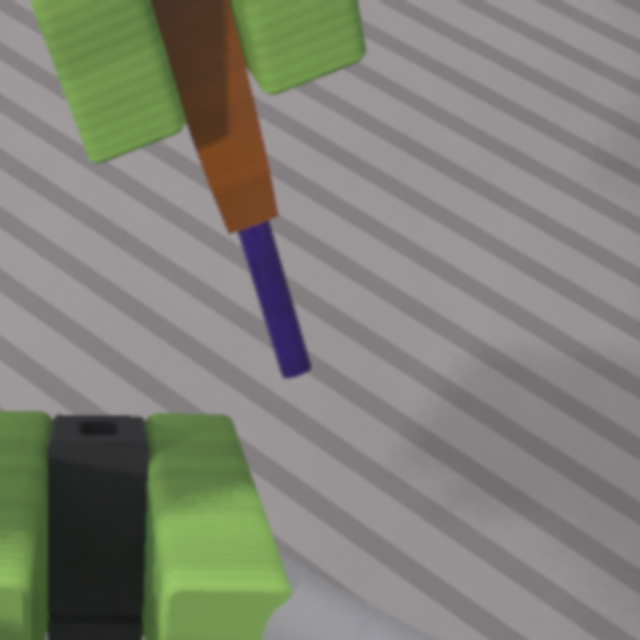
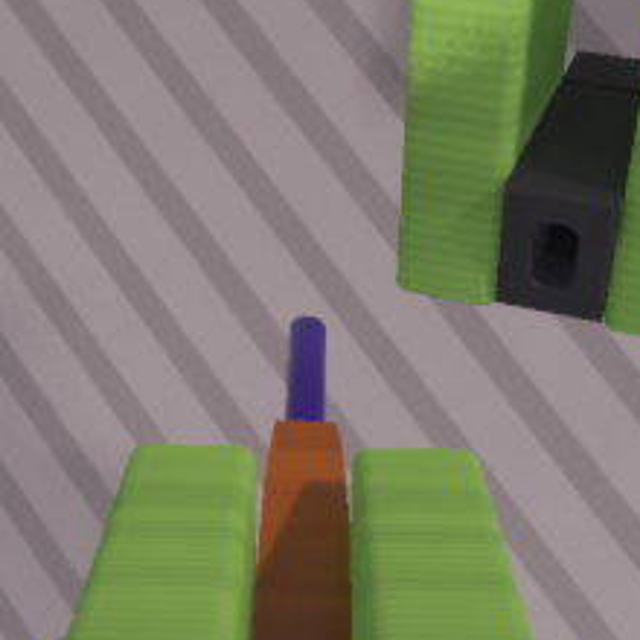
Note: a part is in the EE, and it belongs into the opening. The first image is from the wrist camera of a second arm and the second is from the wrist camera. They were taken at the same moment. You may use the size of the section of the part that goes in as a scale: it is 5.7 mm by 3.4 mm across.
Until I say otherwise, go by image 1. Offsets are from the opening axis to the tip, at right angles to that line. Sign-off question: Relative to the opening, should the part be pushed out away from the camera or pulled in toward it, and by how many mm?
In toward the camera, 13.0 mm
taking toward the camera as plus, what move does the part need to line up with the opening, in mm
+13.0 mm
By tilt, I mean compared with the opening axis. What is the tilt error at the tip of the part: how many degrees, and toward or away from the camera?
7° away from the camera
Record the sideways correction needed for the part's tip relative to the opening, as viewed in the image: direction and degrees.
Left, 20°
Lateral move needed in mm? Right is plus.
-19.9 mm
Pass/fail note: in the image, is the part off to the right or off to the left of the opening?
Off to the right
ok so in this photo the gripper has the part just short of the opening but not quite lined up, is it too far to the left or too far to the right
too far to the right
